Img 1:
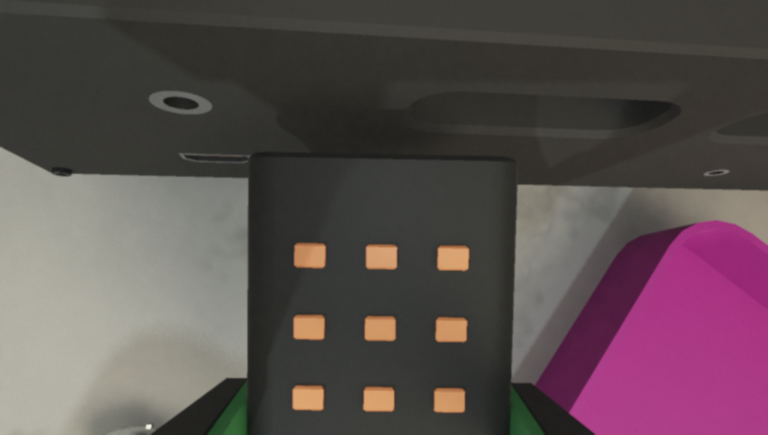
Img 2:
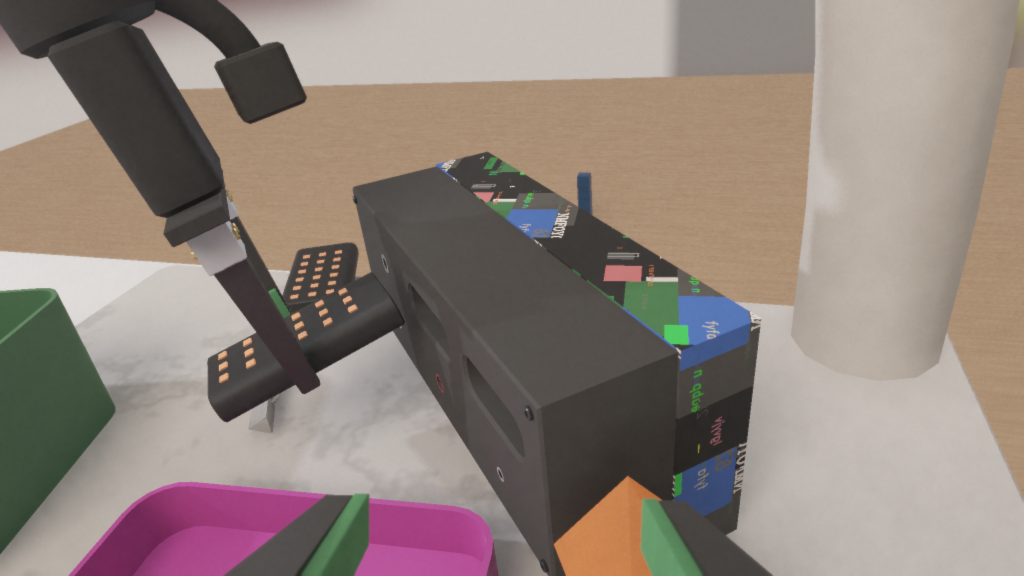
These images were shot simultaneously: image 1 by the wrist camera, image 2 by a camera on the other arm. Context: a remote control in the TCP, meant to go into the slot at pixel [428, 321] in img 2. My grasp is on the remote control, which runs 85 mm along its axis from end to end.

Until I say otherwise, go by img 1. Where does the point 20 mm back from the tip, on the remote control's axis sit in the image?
[381, 267]
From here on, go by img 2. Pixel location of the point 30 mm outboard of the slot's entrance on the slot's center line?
[361, 343]
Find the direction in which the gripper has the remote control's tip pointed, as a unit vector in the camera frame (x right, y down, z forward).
[0.85, -0.48, 0.22]
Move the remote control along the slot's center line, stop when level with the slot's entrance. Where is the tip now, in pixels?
[406, 290]
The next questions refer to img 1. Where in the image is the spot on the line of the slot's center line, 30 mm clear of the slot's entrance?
[549, 275]
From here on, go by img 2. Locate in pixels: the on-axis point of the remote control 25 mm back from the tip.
[339, 322]
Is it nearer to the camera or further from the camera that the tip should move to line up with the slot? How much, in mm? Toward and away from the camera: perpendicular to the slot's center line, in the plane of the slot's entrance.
25.6 mm nearer
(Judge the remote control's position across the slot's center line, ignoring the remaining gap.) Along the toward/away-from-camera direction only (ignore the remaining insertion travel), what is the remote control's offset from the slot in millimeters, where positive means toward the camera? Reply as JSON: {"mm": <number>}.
{"mm": -25.6}
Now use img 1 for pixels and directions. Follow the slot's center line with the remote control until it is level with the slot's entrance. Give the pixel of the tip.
[383, 109]
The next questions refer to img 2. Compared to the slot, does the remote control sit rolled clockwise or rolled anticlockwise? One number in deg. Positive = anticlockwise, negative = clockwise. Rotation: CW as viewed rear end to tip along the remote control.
7
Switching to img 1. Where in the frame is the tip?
[383, 156]
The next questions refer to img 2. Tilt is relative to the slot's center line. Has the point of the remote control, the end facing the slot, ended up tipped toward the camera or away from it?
Toward the camera
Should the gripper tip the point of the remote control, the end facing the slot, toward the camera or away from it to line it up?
Away from it
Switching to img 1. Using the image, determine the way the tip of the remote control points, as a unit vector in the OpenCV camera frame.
[0.02, -1.00, -0.05]
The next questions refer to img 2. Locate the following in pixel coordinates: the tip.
[388, 296]
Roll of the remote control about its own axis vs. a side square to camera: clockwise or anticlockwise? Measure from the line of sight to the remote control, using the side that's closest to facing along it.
Clockwise
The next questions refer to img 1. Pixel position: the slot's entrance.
[539, 118]
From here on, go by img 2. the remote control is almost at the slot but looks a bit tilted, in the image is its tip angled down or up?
its tip is angled up.
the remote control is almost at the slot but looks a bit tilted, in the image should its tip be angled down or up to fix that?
its tip should be angled down.
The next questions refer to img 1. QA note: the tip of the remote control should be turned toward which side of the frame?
Left
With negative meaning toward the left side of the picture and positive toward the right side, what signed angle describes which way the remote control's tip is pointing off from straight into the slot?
+4°
